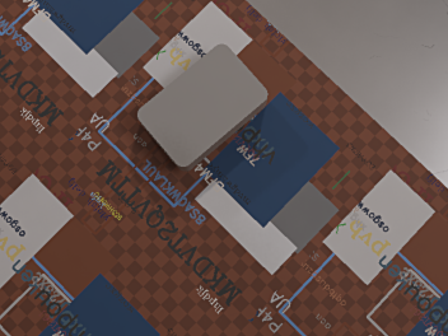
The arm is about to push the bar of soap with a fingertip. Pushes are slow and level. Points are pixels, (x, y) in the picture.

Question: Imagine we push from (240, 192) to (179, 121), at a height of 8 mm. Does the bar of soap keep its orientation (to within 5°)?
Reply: No
